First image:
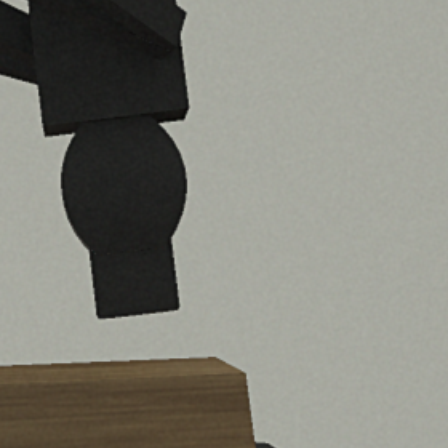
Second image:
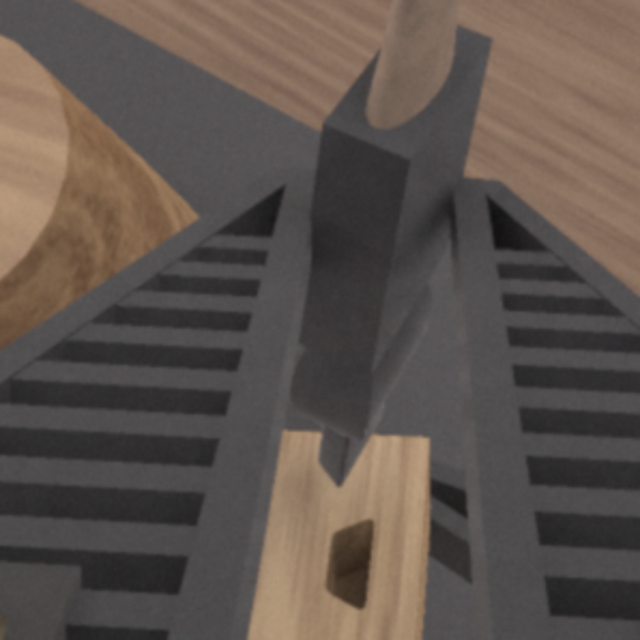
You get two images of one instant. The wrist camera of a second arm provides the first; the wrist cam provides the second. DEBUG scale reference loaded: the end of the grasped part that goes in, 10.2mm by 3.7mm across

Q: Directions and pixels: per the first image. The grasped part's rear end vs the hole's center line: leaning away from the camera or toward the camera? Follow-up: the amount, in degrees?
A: toward, 9.8 degrees
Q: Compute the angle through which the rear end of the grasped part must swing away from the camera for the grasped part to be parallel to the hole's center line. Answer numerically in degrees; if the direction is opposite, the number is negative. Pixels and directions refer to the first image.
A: 9.8
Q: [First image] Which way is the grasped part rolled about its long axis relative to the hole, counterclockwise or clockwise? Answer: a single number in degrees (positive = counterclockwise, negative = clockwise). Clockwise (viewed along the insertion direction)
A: -20.0
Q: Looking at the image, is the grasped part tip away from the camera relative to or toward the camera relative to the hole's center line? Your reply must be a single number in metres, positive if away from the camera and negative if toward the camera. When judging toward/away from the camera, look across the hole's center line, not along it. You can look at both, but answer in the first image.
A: 0.004
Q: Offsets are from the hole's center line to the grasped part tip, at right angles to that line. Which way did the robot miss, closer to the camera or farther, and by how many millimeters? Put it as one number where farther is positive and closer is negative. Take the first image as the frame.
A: +4 mm
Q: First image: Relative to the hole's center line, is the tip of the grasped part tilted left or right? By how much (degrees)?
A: right, 0.9 degrees
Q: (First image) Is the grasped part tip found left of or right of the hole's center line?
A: right
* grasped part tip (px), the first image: (138, 315)
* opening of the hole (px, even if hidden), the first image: (74, 368)
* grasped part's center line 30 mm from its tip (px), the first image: (109, 74)
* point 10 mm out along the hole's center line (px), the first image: (66, 286)
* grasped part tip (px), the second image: (345, 446)
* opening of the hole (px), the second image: (349, 562)
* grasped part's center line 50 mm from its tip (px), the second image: (409, 87)
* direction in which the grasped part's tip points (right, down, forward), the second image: [-0.12, 0.79, 0.61]
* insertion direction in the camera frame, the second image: [0.03, 0.84, 0.54]
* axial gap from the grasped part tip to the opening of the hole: 0.006 m
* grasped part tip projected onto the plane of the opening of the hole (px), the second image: (348, 487)
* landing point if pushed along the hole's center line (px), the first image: (143, 367)
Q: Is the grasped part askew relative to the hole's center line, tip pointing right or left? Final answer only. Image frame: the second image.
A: left
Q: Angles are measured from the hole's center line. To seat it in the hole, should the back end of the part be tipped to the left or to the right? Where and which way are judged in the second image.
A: left
